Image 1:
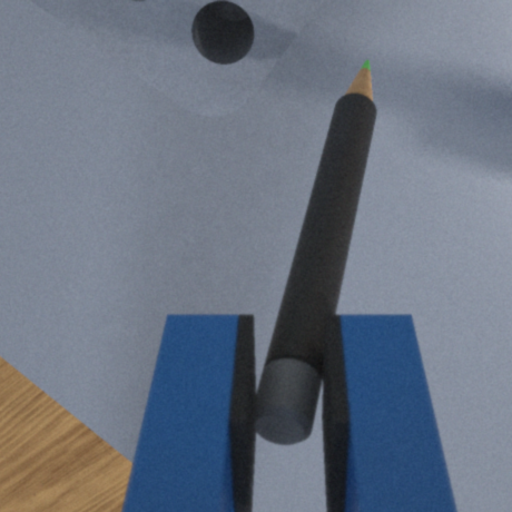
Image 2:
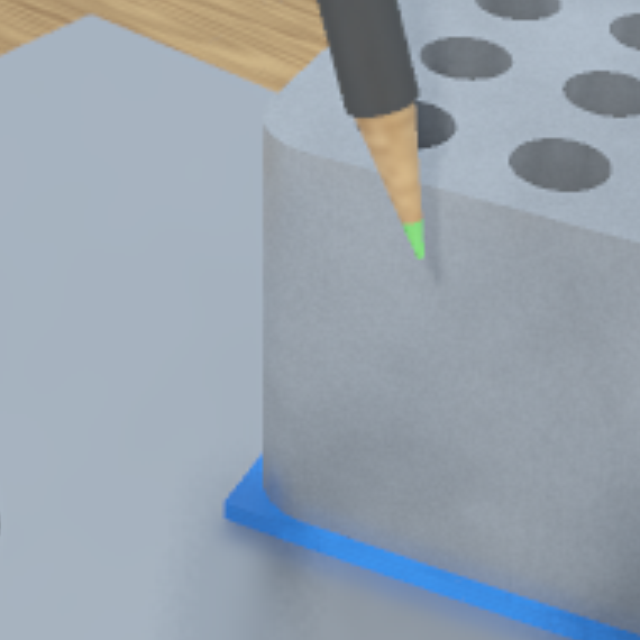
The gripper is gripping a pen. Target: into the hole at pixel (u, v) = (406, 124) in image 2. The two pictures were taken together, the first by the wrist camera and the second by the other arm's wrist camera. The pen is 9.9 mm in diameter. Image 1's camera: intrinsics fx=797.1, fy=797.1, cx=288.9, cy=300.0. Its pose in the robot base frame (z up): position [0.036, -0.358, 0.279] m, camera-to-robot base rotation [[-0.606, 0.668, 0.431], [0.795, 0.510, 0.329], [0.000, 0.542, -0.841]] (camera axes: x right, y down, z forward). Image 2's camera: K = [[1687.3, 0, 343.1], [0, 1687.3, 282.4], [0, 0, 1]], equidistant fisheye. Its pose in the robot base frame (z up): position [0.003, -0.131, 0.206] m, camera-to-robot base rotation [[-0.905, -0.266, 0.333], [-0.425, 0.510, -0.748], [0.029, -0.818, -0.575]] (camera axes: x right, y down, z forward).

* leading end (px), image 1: (367, 61)
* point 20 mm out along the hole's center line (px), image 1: (216, 56)
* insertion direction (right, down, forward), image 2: [-0.03, 0.82, 0.57]
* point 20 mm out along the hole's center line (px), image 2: (412, 6)
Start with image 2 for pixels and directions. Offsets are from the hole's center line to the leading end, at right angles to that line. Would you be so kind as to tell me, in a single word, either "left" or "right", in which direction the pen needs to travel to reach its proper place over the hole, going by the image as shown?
left
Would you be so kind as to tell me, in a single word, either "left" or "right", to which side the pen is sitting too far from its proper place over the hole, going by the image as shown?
right
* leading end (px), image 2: (420, 256)
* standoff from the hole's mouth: 0 mm
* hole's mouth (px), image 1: (223, 33)
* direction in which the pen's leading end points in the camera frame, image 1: [0.19, -0.71, 0.68]
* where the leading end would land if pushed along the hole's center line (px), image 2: (420, 258)
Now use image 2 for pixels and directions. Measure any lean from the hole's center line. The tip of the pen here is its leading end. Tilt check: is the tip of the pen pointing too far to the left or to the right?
right
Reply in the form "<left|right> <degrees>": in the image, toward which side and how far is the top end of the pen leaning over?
left 16
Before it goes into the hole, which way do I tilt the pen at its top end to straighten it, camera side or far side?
Camera side
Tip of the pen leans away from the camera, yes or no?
No
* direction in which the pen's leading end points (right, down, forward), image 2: [0.23, 0.87, 0.44]
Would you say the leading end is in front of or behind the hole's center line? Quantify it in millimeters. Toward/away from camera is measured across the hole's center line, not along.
36 mm in front
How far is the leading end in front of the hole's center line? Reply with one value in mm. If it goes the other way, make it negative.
36
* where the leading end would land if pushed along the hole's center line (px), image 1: (367, 61)
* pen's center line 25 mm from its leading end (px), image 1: (354, 116)
